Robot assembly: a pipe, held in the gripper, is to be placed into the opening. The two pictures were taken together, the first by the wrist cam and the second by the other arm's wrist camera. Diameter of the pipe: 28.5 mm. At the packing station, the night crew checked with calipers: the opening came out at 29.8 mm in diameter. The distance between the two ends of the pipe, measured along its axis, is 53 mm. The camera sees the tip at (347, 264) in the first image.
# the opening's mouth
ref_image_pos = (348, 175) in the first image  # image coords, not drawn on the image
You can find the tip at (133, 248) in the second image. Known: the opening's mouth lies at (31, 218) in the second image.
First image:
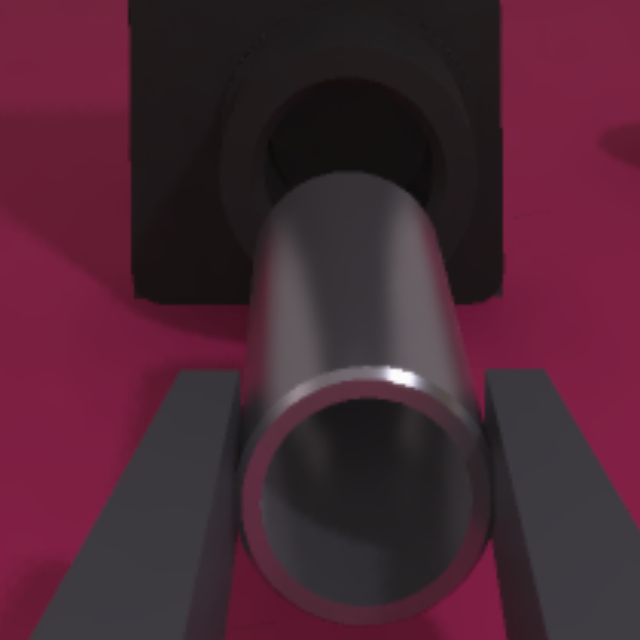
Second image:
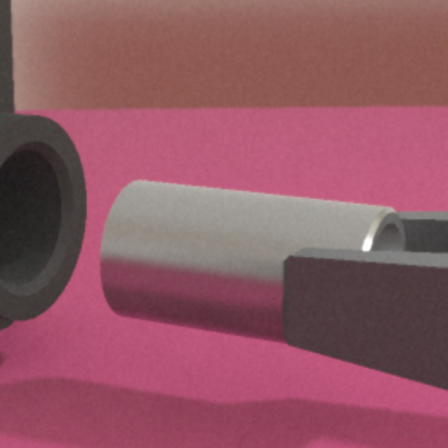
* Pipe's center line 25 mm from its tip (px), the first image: (354, 356)
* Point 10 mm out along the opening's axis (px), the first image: (348, 198)
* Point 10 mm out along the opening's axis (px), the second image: (69, 223)
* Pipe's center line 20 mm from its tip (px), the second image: (222, 260)
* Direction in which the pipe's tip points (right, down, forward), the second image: [-0.86, -0.12, 0.50]
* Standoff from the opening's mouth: 25.7 mm
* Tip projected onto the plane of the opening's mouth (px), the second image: (31, 235)
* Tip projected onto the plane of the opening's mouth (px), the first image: (348, 196)
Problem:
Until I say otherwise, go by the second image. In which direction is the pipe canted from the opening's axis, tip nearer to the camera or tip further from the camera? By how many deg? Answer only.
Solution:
3° nearer
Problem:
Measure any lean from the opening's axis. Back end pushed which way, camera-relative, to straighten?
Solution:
Toward the camera.
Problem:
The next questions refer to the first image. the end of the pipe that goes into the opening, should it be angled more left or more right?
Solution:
right
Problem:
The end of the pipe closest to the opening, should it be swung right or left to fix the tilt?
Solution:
It should be swung right.
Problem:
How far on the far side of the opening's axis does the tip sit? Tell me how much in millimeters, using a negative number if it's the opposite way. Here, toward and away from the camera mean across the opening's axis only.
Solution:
3.8
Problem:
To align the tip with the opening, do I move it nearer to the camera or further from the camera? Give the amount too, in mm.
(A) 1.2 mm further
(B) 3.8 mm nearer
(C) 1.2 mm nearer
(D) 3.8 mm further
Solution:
B
